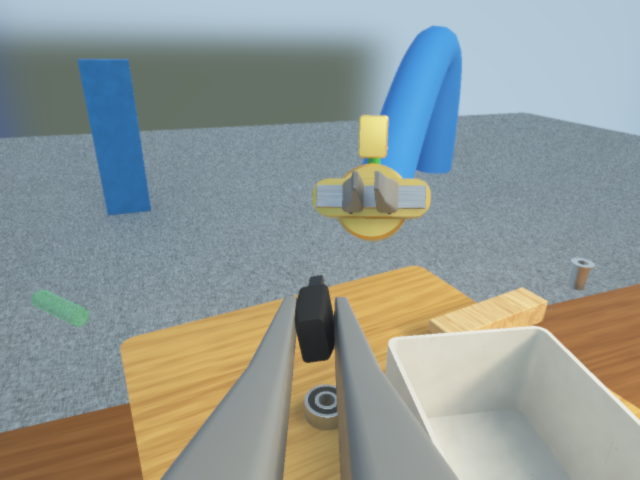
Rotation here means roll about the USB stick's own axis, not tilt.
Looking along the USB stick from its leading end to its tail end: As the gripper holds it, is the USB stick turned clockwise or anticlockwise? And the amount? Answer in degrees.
Clockwise, 12 deg
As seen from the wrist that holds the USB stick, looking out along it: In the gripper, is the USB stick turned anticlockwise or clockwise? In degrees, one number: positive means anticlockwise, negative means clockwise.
12
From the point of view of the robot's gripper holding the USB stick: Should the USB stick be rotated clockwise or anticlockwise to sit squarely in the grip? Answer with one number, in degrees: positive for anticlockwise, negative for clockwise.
-12
